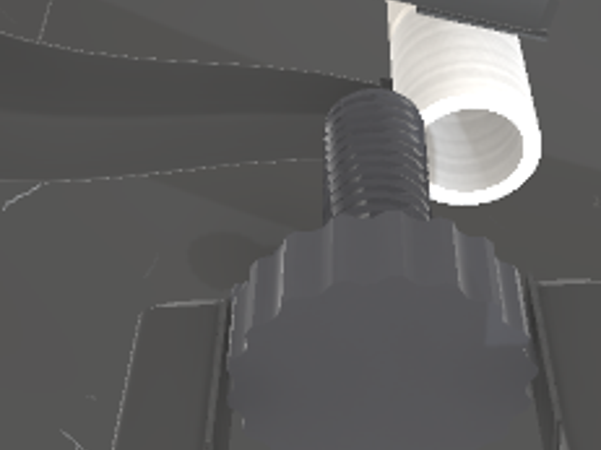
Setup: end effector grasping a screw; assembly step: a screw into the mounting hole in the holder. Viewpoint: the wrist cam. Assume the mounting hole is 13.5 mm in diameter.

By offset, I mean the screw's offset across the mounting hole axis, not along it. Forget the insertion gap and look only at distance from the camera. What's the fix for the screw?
Move it away from the camera.
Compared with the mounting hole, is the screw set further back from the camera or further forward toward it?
Further forward
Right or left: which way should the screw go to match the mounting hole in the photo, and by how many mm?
Right, 11 mm
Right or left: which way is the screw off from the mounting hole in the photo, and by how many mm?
Left, 11 mm
